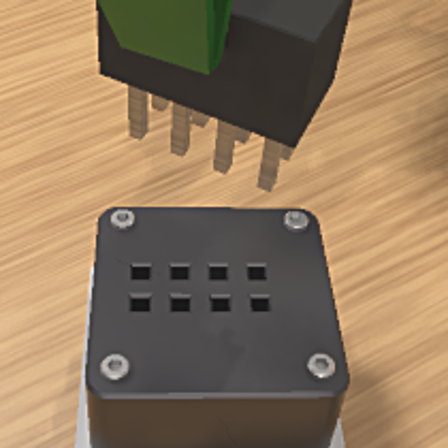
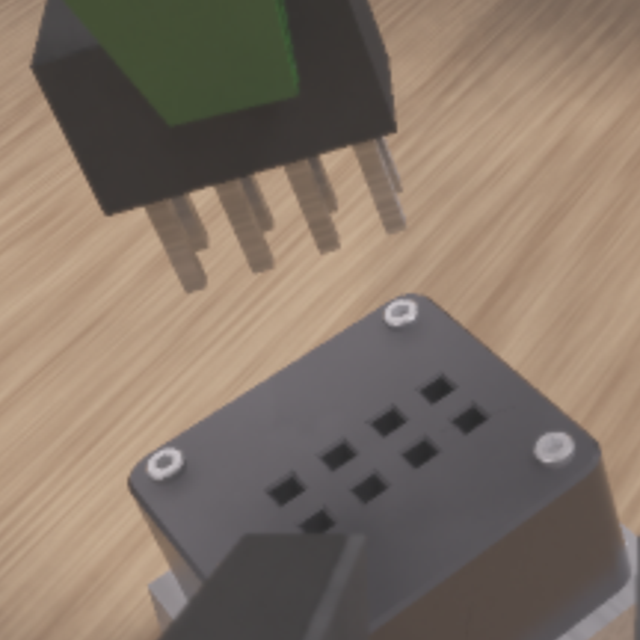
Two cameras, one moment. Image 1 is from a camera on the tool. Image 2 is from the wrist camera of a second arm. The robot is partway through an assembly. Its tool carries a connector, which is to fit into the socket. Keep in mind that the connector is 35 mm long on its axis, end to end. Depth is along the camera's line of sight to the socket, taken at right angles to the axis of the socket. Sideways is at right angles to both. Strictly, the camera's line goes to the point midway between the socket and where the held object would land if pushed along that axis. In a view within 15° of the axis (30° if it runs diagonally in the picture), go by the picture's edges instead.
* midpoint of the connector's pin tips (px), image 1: (211, 143)
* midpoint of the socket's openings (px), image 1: (200, 287)
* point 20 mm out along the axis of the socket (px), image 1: (205, 218)
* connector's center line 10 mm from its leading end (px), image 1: (215, 101)
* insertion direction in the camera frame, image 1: [-0.06, 0.75, 0.66]
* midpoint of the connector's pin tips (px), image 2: (296, 236)
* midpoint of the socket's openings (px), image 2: (378, 452)
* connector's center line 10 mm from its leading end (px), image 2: (267, 169)
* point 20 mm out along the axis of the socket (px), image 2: (337, 346)
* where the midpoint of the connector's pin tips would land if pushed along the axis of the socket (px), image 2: (379, 452)
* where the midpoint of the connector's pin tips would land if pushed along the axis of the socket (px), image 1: (199, 286)
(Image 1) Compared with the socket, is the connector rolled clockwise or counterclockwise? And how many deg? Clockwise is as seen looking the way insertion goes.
clockwise, 27.9°
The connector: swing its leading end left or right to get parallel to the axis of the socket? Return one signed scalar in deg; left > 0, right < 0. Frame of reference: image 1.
-0.8
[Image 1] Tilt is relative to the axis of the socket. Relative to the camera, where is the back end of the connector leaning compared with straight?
Toward the camera
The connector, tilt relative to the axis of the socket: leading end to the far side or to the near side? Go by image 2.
near side
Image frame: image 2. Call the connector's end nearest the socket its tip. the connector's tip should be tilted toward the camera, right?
no
